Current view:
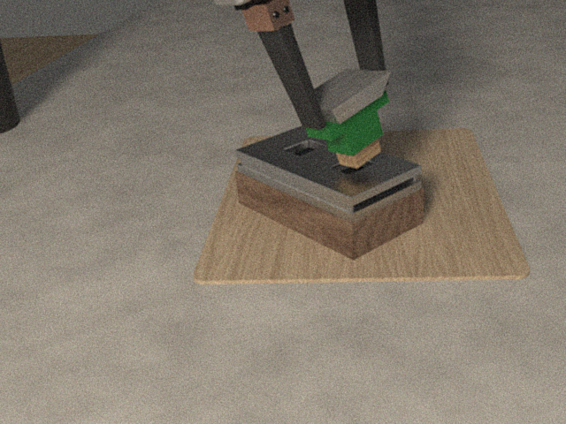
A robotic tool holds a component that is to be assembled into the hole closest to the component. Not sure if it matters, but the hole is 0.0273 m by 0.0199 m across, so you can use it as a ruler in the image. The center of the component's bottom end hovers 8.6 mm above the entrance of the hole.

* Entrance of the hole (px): (352, 165)
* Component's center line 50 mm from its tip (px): (341, 95)
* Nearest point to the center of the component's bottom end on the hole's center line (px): (352, 154)
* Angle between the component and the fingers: 0 degrees
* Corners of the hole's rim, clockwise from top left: (329, 167), (356, 156), (375, 163), (348, 174)
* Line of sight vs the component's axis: 64 degrees
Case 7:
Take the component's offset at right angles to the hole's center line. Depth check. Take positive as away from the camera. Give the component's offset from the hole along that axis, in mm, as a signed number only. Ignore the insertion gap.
-7
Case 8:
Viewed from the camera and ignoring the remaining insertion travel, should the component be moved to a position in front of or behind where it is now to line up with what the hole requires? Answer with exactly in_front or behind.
behind
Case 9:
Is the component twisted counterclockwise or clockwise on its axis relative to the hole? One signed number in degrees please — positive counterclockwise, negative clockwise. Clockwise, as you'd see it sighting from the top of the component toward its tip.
0
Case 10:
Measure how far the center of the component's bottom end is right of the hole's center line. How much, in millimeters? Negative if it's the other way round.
6
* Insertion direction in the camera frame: [0.08, 0.89, 0.45]
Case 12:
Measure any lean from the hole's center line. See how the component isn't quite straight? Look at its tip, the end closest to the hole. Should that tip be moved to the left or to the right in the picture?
Left
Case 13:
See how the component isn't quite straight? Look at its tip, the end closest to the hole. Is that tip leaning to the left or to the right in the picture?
Right
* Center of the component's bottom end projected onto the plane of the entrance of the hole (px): (361, 169)
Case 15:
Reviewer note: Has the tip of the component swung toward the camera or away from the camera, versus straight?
The tip has swung 3° away from the camera.
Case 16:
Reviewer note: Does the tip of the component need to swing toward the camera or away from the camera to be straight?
The tip needs to swing 3° toward the camera.
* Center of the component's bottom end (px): (360, 158)
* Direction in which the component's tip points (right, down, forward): [0.31, 0.83, 0.47]
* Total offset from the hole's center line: 10 mm
